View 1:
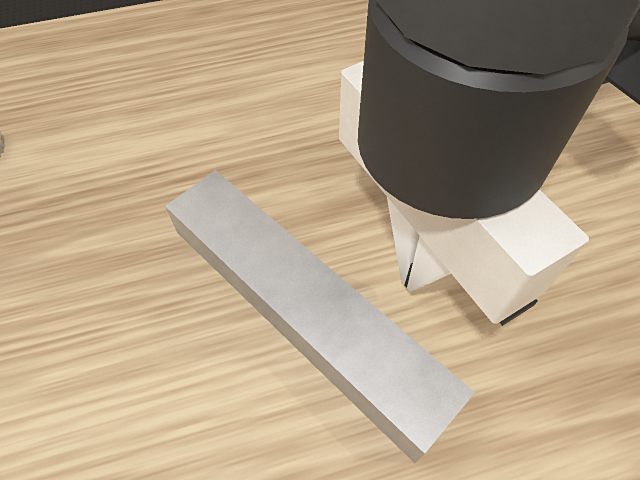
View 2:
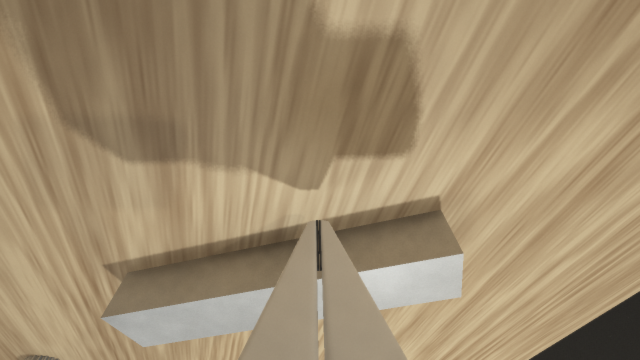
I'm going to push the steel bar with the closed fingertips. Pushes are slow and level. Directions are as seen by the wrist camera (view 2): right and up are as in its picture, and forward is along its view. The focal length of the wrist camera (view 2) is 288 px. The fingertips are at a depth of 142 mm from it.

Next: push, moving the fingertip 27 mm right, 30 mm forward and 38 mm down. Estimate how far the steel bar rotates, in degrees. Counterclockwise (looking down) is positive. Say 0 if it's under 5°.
-14
